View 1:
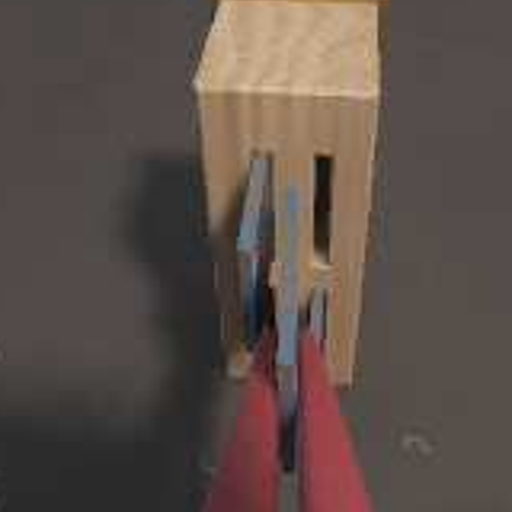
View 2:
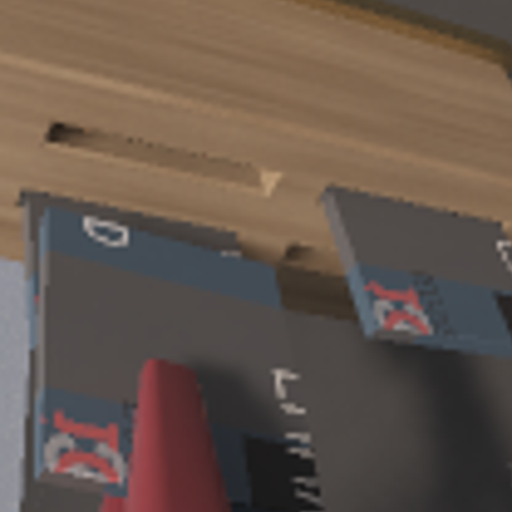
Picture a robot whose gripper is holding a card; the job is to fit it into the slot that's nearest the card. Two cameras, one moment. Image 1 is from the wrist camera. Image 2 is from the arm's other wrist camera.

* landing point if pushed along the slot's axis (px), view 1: (294, 214)

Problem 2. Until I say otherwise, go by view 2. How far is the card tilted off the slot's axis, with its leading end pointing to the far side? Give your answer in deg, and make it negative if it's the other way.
6
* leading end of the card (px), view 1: (290, 250)

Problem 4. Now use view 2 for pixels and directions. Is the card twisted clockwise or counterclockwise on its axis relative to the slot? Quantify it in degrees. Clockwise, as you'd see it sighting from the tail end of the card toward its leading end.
0°
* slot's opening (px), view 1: (320, 215)
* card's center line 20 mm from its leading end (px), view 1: (288, 350)
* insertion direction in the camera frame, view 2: [-0.13, -0.62, 0.77]
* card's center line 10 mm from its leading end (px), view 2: (166, 312)
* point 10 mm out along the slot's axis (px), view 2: (178, 229)
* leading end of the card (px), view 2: (159, 243)
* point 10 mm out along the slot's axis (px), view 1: (317, 261)
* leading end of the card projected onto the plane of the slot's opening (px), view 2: (150, 189)

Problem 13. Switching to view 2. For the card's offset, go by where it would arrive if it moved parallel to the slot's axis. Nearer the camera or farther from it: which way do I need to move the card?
Nearer the camera.
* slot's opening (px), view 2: (164, 160)
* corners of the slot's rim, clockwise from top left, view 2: (55, 125), (275, 175), (265, 192), (47, 144)
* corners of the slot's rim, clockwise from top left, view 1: (314, 156), (331, 157), (326, 266), (311, 265)

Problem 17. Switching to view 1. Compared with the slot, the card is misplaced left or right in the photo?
Left

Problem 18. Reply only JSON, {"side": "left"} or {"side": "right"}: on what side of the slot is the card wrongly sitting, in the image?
{"side": "left"}
